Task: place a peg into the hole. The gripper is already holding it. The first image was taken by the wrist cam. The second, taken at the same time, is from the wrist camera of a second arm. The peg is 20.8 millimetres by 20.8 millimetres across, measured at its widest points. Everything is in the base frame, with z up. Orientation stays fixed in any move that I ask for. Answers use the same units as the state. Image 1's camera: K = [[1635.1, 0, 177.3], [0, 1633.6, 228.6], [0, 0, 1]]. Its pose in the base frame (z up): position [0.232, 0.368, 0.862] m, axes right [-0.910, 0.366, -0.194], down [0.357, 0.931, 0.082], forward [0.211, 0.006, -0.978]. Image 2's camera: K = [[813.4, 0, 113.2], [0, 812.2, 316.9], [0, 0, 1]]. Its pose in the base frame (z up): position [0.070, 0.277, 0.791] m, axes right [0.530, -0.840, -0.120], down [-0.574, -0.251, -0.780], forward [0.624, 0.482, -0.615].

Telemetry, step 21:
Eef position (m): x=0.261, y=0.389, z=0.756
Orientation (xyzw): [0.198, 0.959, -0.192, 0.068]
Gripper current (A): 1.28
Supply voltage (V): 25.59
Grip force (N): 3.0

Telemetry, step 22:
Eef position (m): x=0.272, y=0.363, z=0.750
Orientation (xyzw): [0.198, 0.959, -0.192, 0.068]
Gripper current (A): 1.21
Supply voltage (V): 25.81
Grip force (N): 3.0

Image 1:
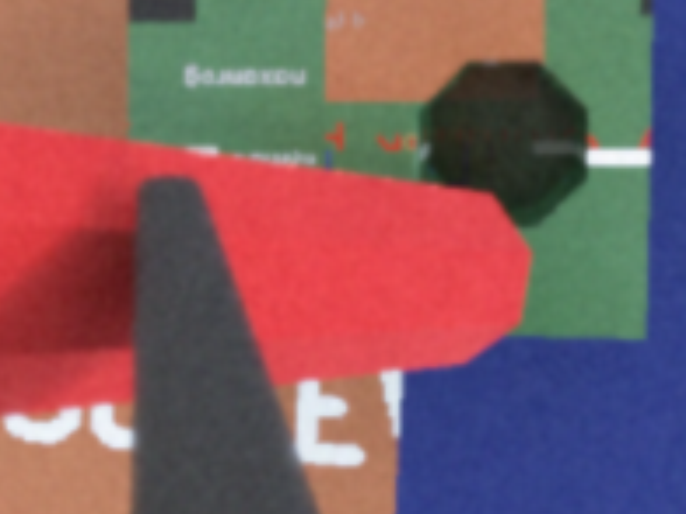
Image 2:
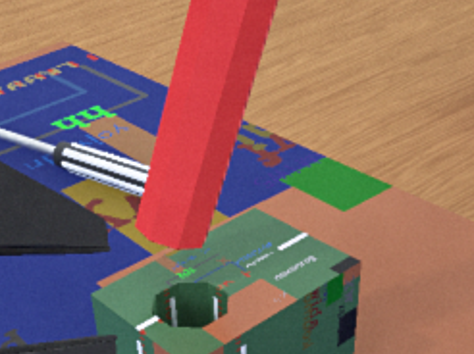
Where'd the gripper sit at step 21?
x=0.261, y=0.389, z=0.756
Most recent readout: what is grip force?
3.0 N
